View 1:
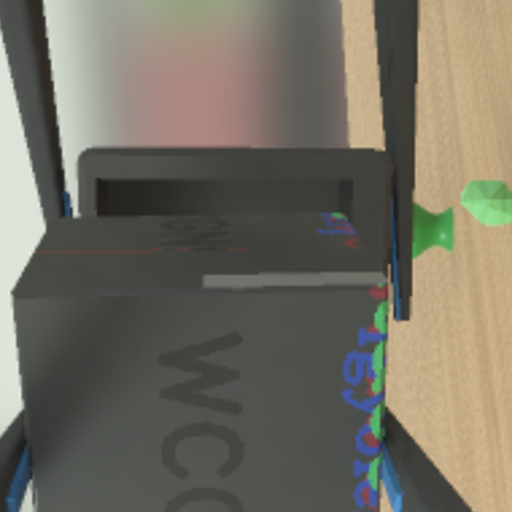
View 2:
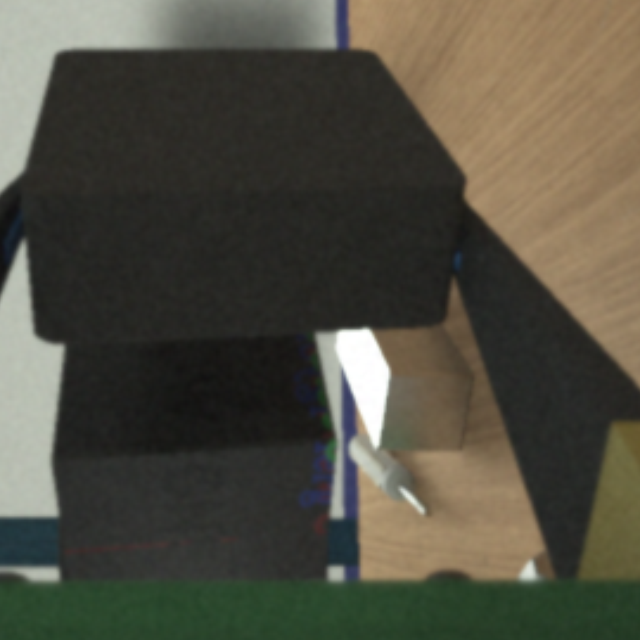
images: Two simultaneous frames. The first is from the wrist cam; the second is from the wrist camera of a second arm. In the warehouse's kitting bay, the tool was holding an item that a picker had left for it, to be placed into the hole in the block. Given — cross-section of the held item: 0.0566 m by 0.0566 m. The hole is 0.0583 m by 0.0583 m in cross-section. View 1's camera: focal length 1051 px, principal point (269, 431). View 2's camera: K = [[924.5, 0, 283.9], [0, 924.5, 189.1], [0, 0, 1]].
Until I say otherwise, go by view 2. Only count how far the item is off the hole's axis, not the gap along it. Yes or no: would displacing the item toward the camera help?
Yes

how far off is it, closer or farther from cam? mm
farther, 4 mm

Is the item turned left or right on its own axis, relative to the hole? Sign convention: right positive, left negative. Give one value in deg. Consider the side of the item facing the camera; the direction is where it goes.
-1

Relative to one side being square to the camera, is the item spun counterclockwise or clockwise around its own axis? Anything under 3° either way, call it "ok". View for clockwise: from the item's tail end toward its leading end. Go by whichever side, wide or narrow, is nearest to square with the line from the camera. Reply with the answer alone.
ok

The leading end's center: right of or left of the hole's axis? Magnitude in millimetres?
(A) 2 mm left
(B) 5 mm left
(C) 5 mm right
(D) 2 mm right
B

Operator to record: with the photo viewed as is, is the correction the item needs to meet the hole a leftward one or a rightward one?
Rightward

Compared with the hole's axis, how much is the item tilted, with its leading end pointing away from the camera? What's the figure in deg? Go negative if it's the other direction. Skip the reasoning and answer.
-8

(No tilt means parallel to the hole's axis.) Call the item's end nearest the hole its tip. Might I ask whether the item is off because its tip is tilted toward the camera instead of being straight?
Yes

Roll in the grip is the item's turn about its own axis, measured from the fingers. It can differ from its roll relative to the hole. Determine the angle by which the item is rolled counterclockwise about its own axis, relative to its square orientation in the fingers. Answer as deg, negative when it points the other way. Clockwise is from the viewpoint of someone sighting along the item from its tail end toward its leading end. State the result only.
1
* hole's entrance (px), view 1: (225, 307)
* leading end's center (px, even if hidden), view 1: (202, 350)
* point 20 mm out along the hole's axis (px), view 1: (226, 321)
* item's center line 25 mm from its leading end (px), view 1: (204, 394)
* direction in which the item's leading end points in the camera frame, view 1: [-0.07, -0.39, 0.92]
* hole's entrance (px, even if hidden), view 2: (217, 239)
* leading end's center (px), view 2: (192, 348)
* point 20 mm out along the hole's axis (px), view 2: (216, 321)
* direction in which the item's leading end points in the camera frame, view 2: [0.04, -0.83, -0.56]
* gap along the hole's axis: 30 mm
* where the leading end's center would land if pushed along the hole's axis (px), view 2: (192, 230)
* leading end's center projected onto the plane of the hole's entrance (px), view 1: (204, 326)

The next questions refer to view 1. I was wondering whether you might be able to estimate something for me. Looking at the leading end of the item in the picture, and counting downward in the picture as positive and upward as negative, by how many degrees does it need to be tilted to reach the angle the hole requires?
+8°

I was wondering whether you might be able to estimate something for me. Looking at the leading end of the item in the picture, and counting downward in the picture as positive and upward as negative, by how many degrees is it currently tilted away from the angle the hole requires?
-8°
